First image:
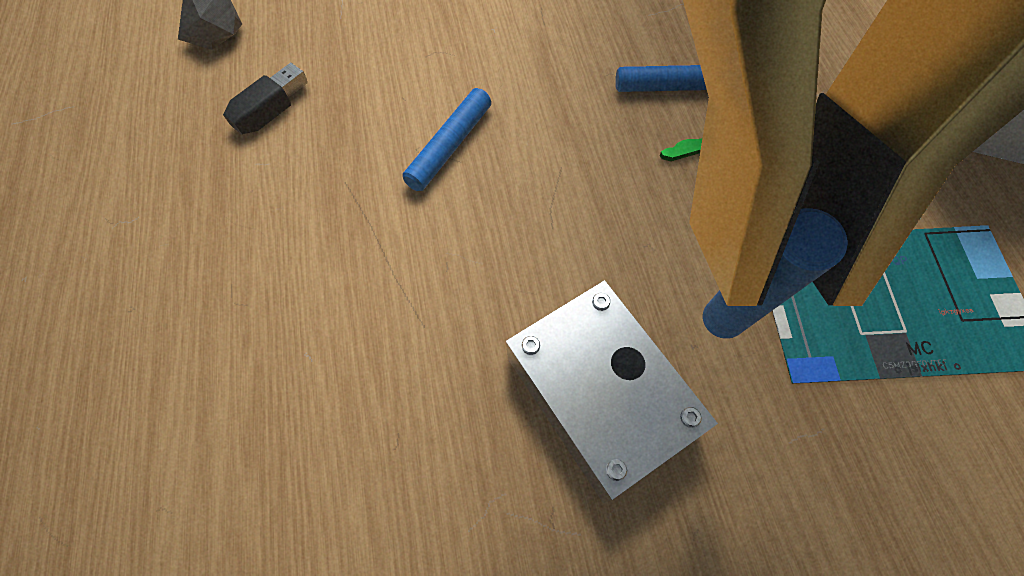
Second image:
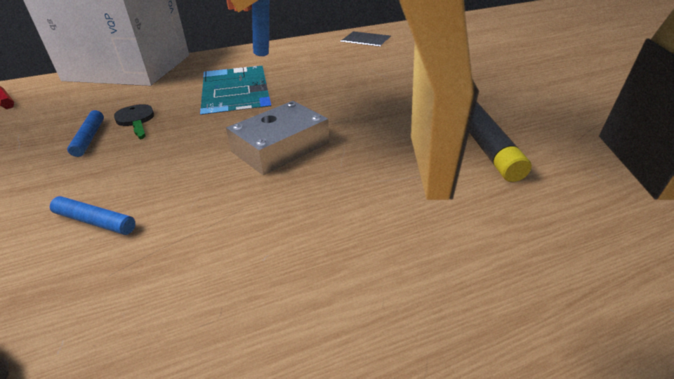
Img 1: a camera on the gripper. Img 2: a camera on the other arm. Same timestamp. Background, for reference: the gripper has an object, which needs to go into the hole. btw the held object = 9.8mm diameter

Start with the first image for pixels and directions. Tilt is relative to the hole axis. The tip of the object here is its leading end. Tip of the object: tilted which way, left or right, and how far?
5° to the right
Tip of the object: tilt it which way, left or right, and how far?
5° to the left
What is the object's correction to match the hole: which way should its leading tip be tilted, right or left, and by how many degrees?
Left, 5 degrees
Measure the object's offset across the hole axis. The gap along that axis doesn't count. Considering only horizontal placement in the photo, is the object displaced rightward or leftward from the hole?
It's displaced rightward.
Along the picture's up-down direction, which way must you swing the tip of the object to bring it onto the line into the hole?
Downward
